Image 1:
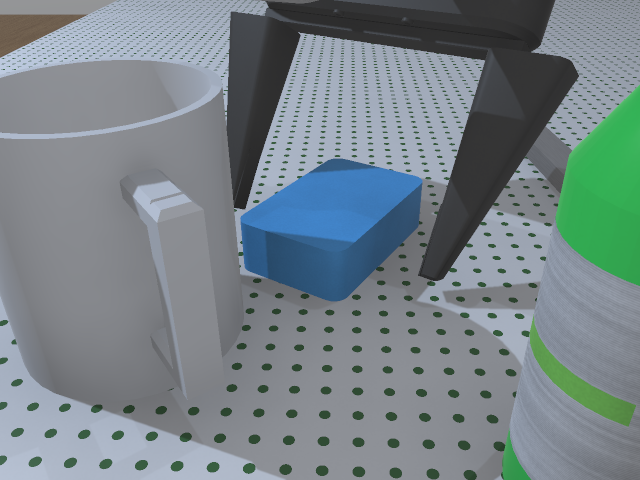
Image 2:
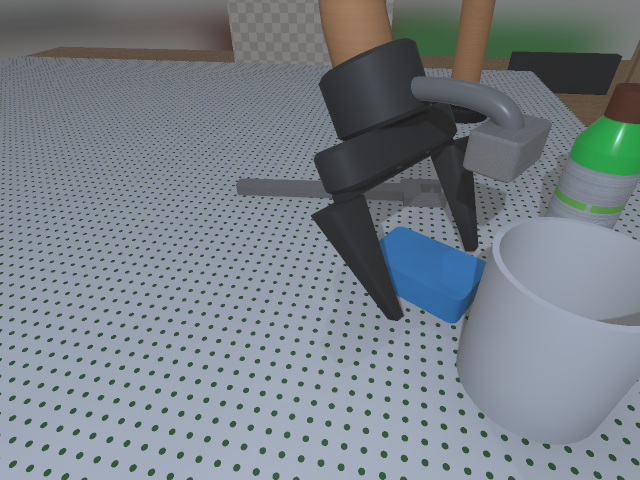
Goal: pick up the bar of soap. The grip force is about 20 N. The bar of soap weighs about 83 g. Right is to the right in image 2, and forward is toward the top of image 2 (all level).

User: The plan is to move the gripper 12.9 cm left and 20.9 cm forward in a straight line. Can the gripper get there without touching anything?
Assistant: No
